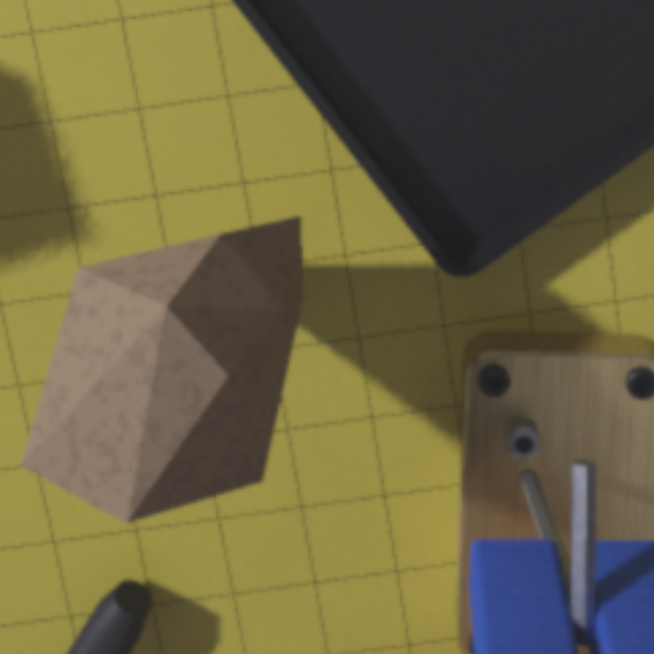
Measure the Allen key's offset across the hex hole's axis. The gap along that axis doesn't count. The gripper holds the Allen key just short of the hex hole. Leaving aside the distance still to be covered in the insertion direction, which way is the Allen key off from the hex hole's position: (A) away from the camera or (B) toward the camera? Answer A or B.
A
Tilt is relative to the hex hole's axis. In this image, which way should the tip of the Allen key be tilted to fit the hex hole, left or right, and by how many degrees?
Right, 2.6 degrees
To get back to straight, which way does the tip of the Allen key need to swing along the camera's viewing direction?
Toward the camera
